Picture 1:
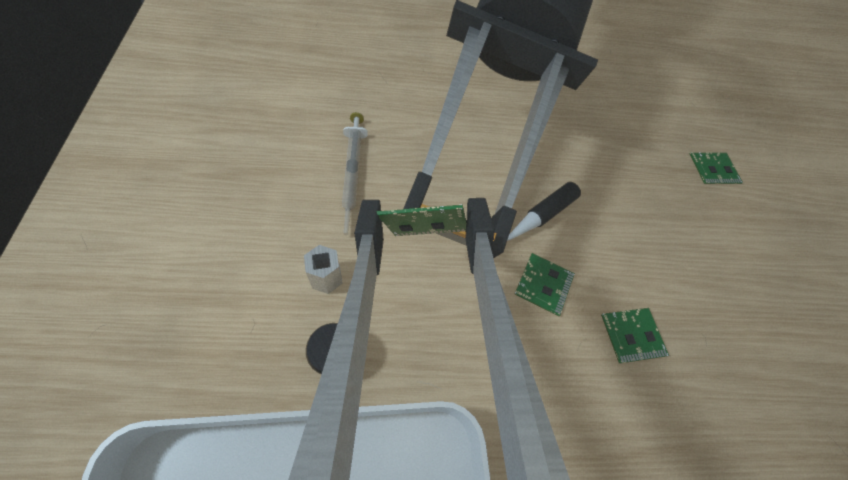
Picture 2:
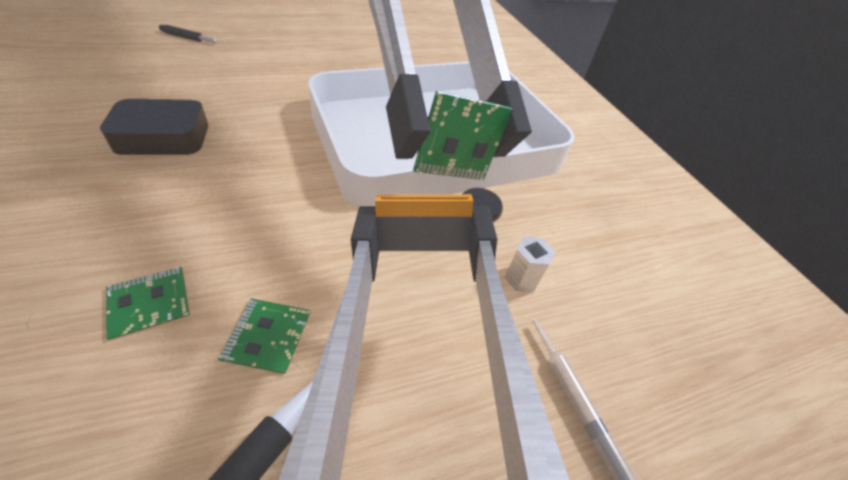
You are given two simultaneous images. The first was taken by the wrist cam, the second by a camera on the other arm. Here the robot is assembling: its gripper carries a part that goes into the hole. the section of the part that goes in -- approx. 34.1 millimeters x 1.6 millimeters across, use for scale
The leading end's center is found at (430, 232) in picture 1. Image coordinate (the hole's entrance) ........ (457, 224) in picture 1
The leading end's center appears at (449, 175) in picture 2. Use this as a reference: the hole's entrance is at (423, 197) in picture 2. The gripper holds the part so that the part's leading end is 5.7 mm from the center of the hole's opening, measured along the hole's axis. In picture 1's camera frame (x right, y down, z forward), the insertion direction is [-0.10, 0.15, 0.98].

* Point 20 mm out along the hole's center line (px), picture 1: (465, 215)
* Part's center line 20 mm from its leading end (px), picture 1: (424, 218)
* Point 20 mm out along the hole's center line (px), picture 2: (423, 149)
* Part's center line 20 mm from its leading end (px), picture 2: (465, 129)
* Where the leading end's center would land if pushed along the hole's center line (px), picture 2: (449, 188)
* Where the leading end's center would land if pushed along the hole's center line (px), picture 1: (429, 234)
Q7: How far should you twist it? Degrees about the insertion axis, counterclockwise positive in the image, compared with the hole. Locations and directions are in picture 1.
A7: -23
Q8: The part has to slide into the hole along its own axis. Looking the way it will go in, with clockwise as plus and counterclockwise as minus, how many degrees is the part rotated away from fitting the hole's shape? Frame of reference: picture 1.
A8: -23°
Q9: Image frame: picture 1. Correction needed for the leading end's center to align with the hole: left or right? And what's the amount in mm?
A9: Right, 13.4 mm
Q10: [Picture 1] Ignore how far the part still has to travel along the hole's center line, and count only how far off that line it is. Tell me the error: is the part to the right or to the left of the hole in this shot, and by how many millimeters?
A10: To the left, 13.4 millimeters
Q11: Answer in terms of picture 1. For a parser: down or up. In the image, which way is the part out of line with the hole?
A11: down
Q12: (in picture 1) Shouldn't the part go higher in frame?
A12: Yes
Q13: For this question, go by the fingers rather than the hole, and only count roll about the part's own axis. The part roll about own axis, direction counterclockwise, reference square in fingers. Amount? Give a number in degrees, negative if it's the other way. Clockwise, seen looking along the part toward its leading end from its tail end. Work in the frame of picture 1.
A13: 1
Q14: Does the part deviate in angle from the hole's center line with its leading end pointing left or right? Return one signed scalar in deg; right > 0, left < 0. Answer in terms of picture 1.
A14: 15
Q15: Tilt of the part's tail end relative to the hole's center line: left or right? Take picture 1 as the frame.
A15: Left
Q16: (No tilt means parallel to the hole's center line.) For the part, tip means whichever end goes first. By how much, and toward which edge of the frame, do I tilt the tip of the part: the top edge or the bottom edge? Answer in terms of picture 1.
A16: 6° toward the top edge
